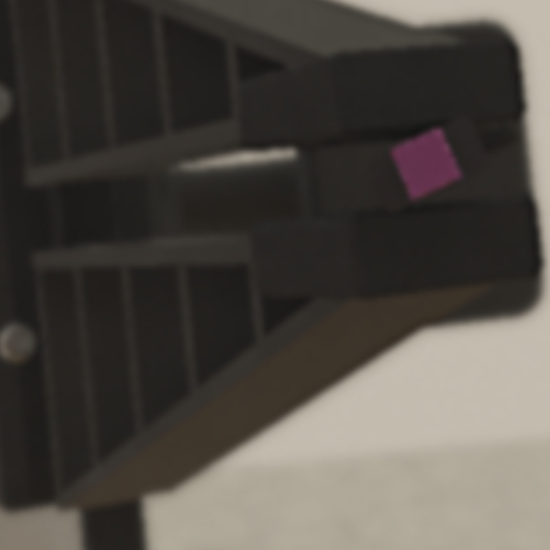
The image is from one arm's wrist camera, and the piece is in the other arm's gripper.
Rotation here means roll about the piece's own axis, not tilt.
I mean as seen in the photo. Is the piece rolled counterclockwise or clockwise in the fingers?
counterclockwise
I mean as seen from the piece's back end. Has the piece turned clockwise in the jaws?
yes
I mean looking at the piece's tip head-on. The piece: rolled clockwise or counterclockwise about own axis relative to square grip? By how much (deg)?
counterclockwise, 18°
